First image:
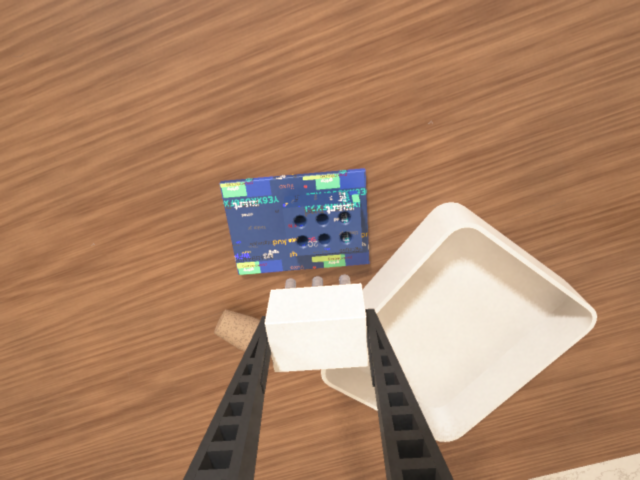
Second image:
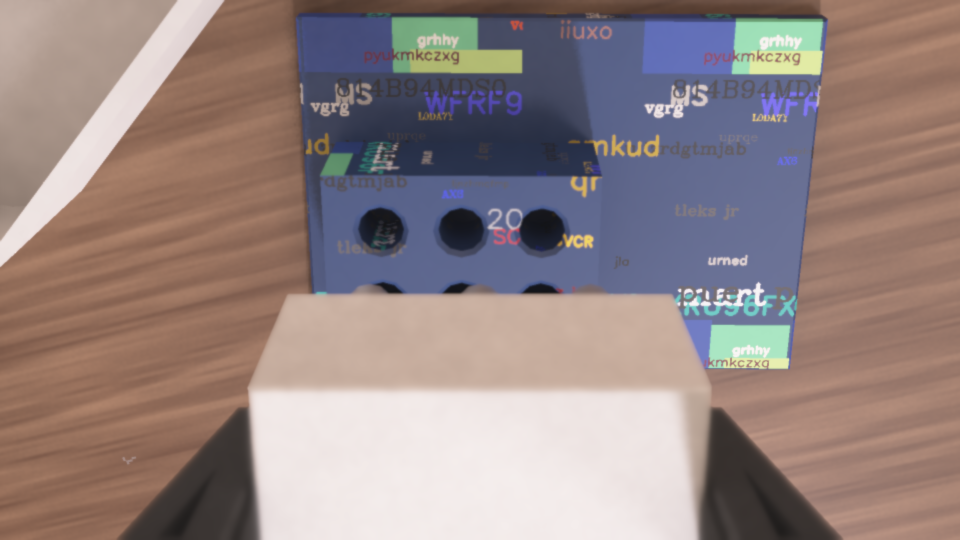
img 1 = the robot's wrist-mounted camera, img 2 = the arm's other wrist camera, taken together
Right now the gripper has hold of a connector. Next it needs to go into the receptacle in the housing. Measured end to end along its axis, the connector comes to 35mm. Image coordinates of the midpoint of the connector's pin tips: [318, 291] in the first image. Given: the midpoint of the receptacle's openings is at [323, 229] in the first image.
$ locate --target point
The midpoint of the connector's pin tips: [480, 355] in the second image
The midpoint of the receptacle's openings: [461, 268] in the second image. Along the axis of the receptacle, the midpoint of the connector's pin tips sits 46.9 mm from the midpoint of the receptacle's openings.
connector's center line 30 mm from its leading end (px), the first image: [318, 337]
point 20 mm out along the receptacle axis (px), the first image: [324, 246]
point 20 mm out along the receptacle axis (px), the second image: [456, 324]
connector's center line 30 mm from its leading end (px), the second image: [480, 495]
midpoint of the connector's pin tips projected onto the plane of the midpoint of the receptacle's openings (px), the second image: [486, 214]
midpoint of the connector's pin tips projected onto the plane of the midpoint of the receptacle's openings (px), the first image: [318, 244]
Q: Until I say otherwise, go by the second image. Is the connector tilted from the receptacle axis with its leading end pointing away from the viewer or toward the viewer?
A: away
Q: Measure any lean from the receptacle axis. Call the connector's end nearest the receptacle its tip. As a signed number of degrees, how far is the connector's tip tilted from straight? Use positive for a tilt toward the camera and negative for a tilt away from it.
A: -2°
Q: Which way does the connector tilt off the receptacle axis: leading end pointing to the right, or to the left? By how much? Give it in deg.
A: left, 1°
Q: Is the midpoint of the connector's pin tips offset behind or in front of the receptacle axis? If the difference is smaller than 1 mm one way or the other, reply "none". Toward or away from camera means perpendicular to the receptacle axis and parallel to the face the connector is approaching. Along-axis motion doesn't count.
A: in front
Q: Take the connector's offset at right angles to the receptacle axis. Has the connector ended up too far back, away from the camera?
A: No
